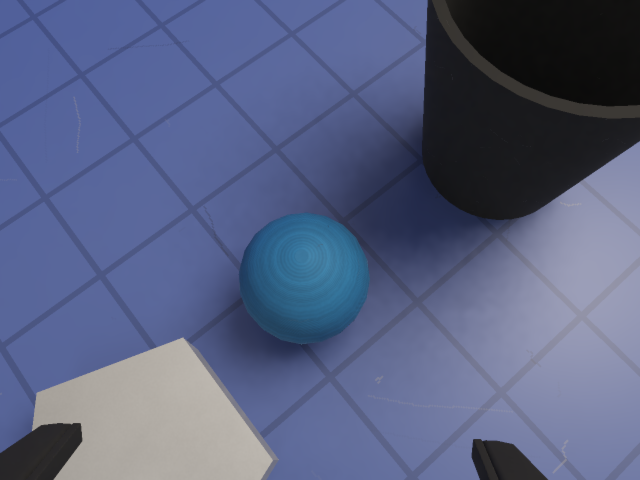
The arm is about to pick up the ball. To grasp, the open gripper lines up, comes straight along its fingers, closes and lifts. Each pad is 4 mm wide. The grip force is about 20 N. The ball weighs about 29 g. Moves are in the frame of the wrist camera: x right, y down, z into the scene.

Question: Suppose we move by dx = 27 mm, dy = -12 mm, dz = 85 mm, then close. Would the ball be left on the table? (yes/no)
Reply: yes
